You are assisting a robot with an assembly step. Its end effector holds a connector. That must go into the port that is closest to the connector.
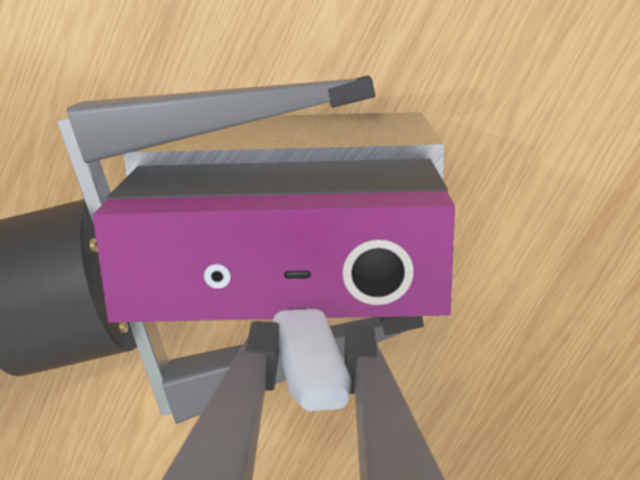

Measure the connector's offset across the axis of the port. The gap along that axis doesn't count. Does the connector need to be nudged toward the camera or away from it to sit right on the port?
Toward it
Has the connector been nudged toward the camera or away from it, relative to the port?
Away from it
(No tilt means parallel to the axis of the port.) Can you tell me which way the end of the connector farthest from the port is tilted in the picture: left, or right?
Right
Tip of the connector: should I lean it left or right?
Right.
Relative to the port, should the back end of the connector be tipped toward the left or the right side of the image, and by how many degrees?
Toward the left side, 10 degrees
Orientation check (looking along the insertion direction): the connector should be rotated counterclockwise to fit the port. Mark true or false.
True
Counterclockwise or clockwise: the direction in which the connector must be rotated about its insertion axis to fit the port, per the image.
counterclockwise
